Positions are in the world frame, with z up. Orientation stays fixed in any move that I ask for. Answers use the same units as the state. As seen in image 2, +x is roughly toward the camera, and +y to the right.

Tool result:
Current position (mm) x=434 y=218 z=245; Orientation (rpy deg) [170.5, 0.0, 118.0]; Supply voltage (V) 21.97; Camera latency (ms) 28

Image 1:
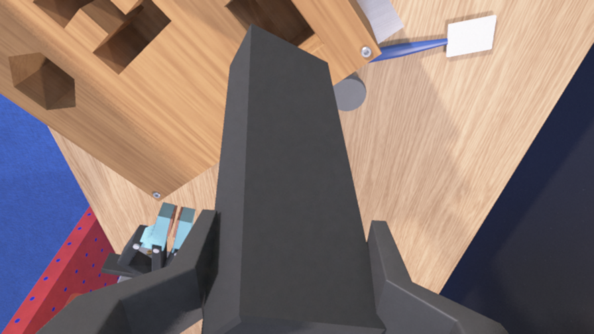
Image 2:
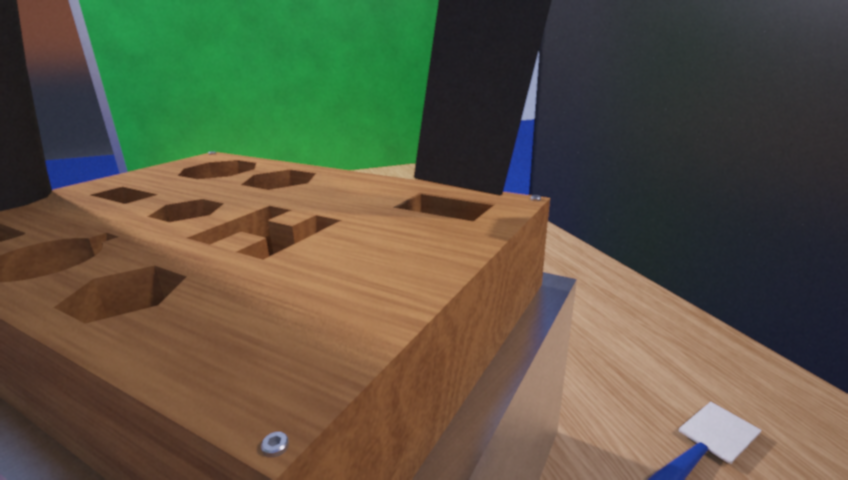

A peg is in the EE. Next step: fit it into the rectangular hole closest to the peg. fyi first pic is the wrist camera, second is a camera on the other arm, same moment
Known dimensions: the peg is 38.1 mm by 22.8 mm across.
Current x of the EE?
434 mm

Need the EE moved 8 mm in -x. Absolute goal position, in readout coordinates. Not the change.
x=426 y=218 z=245
